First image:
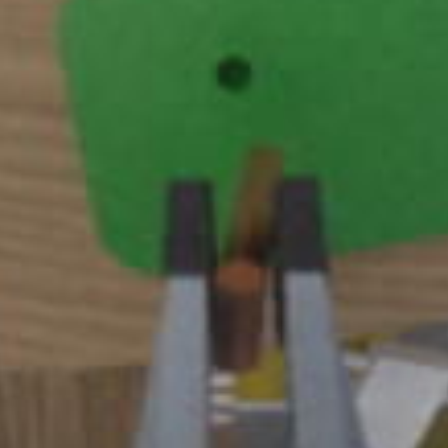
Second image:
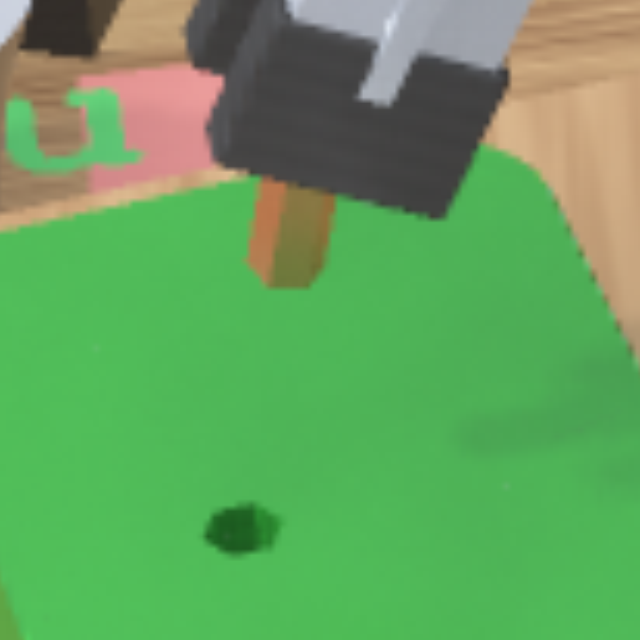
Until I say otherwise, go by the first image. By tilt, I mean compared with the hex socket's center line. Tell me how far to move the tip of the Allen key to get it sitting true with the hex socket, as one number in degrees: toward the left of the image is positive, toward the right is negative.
8°
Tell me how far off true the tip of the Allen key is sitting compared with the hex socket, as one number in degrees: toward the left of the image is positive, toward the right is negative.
-8°
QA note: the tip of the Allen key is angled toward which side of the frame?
Right
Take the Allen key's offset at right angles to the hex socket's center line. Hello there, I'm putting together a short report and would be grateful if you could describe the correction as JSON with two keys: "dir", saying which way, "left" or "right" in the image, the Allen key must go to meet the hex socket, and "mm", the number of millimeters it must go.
{"dir": "left", "mm": 5.1}
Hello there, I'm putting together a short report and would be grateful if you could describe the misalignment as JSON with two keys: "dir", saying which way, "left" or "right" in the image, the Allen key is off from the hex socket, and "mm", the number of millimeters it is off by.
{"dir": "right", "mm": 5.1}
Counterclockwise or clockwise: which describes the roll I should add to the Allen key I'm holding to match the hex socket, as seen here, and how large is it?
Counterclockwise, 11°.
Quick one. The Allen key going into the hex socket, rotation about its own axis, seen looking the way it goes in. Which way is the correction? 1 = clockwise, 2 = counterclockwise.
2
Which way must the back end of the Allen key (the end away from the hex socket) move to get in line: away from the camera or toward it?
Toward it
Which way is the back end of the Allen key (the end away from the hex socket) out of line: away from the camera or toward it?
Away from the camera
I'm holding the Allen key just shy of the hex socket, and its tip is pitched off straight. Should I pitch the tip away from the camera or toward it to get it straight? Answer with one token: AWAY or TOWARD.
AWAY
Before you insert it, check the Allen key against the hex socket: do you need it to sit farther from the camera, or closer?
Closer
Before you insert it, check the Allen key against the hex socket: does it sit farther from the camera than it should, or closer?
Farther
